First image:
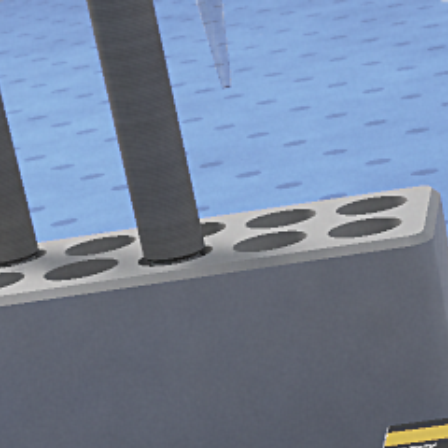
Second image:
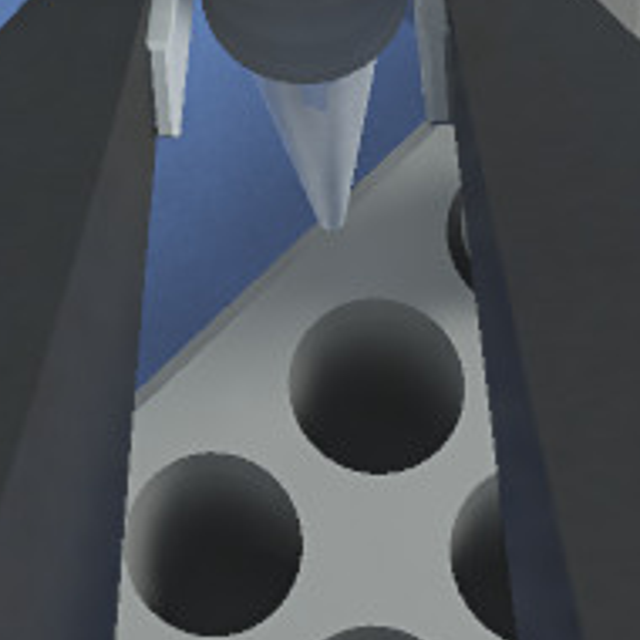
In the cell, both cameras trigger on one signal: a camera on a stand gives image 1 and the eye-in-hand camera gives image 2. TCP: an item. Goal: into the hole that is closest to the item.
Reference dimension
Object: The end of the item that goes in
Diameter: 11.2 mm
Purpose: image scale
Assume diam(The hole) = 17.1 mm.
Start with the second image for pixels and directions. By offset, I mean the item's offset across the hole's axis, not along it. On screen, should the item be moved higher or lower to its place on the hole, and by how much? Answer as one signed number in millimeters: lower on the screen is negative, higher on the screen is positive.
-5.6 mm
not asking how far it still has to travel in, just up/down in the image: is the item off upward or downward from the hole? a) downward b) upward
b
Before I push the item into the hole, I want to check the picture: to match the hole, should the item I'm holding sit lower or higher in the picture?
lower
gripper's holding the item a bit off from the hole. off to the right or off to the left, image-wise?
to the left
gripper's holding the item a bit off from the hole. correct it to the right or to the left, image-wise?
to the right
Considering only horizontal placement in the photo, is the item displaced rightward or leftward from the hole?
It's displaced leftward.
